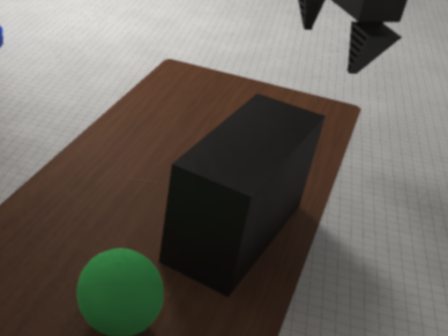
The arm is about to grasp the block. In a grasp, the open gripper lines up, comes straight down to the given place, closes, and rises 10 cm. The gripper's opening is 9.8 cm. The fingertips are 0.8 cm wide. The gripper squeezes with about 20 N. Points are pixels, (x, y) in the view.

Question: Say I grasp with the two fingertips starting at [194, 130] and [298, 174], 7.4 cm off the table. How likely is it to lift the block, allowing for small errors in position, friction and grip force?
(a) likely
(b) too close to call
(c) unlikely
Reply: a
